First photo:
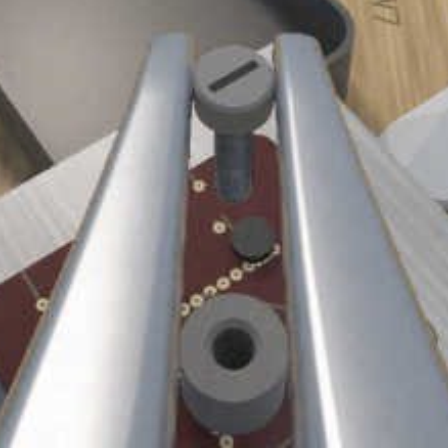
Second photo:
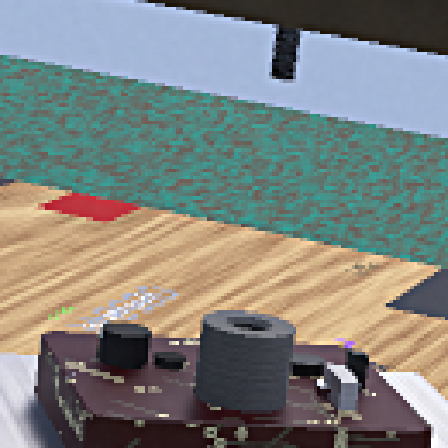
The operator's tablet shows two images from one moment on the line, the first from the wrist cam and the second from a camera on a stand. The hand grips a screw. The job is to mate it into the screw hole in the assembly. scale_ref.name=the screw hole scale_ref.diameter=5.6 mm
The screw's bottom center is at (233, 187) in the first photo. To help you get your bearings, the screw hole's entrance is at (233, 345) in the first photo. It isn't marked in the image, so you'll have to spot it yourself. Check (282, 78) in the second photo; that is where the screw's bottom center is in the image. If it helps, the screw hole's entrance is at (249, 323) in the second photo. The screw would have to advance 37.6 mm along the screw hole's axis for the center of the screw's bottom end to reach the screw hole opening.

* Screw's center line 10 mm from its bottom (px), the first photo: (233, 133)
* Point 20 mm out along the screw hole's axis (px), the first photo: (233, 272)
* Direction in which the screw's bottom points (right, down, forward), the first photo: [0.00, 0.69, 0.72]
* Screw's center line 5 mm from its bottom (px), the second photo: (286, 44)
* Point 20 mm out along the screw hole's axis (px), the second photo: (265, 194)
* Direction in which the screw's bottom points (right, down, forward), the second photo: [-0.12, 0.96, 0.25]
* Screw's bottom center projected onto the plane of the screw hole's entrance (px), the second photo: (250, 322)
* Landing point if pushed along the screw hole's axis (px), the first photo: (233, 341)
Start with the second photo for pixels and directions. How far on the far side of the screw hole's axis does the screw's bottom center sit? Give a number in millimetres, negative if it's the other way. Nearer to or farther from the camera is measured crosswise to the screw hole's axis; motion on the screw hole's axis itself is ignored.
0.6
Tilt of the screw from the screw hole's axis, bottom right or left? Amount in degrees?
0 degrees
